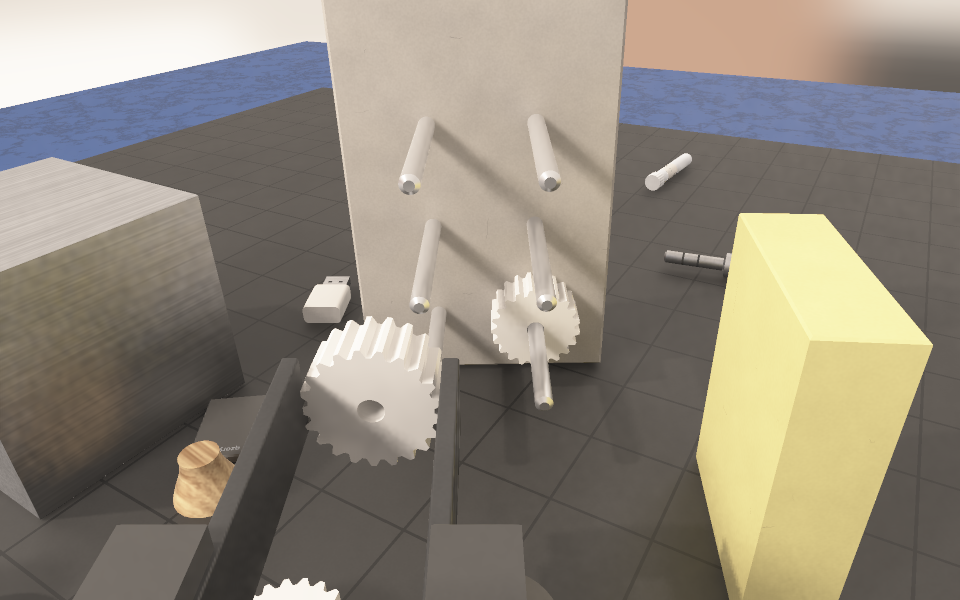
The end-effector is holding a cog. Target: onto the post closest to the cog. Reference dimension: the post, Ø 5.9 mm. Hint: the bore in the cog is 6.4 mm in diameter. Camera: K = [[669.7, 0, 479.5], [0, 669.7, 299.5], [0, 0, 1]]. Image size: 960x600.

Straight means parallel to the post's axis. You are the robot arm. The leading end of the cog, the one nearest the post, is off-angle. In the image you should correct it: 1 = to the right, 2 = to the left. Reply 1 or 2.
2

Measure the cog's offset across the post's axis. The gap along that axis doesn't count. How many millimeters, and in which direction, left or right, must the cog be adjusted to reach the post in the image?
6.1 mm, right

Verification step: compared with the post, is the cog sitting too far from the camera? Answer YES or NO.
YES

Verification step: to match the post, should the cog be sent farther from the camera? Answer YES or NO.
NO

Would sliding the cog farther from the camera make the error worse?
Yes
